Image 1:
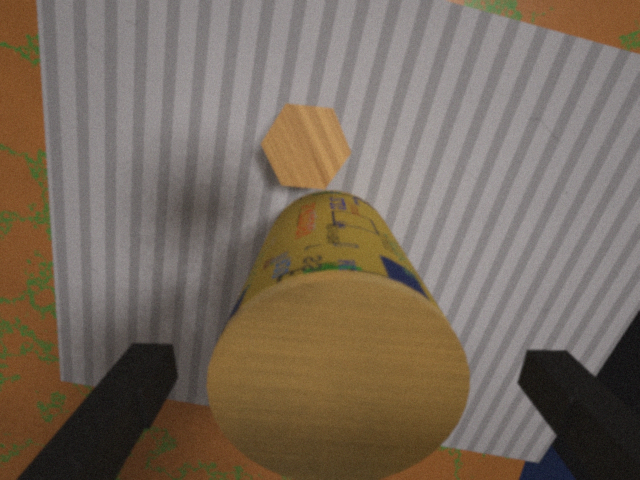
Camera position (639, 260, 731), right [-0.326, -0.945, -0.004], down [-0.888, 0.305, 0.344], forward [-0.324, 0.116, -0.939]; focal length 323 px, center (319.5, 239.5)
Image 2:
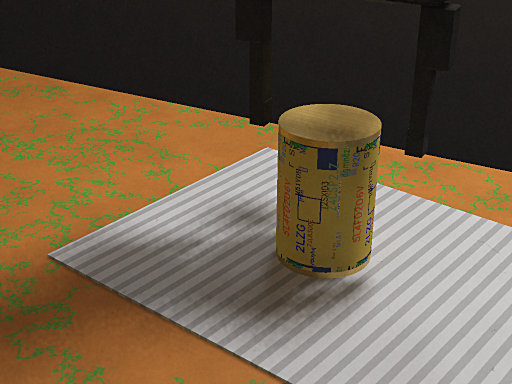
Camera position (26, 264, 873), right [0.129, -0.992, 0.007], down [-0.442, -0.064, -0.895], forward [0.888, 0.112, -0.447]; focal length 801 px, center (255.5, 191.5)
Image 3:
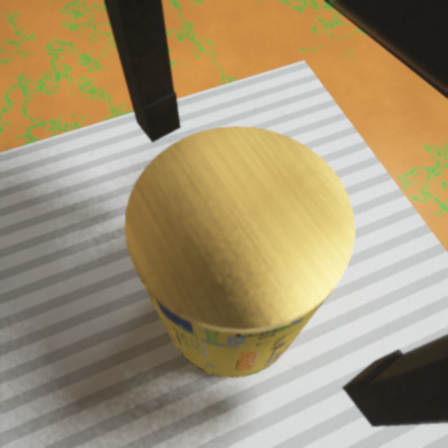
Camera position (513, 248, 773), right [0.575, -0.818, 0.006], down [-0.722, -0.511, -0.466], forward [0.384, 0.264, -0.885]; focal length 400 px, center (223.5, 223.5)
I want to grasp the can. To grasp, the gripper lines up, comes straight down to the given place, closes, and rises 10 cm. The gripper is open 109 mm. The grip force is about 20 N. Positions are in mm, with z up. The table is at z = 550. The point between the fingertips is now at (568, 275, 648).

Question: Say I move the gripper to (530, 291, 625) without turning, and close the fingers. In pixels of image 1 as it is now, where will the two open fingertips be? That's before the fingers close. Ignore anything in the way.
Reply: (207, 400) and (463, 405)

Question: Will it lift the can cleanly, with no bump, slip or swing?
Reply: No.

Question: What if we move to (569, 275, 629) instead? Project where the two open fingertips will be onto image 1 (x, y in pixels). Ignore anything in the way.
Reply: (197, 321) and (490, 326)
